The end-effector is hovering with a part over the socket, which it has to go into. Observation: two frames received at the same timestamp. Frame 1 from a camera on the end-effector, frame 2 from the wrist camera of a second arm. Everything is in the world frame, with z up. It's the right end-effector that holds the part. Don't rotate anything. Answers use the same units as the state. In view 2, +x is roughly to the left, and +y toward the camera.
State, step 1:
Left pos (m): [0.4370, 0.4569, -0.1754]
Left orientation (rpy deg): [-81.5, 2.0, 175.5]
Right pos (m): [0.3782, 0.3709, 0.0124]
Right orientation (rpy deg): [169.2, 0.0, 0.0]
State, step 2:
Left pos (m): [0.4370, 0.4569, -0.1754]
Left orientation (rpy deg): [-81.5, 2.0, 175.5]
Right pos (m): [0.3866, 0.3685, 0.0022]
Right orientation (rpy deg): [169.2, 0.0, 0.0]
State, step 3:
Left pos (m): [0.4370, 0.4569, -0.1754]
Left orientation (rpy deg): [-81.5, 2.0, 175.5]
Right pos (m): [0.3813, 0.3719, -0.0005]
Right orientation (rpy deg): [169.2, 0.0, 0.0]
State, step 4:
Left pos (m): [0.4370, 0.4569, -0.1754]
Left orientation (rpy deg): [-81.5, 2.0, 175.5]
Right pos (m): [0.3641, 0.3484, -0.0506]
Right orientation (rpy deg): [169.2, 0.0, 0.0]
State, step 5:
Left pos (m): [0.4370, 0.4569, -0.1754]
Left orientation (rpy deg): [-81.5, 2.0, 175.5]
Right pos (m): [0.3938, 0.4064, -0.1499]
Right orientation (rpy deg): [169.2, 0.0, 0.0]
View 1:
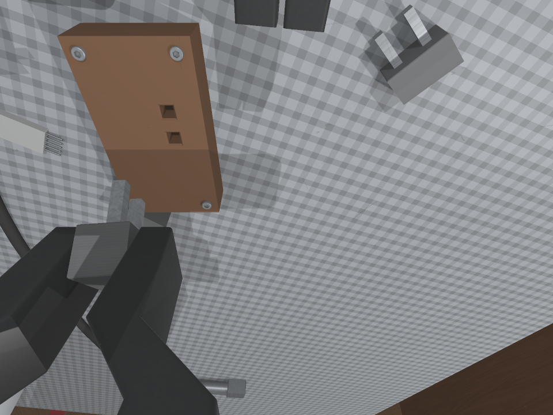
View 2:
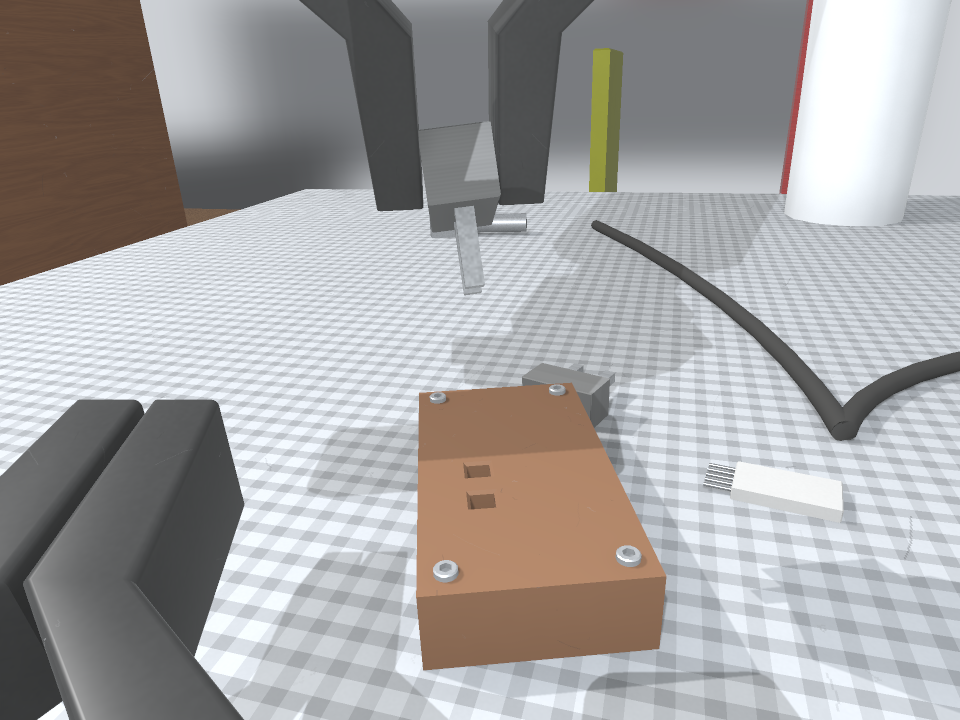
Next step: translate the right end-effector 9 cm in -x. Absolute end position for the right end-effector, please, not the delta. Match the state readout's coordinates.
[0.3038, 0.4064, -0.1499]
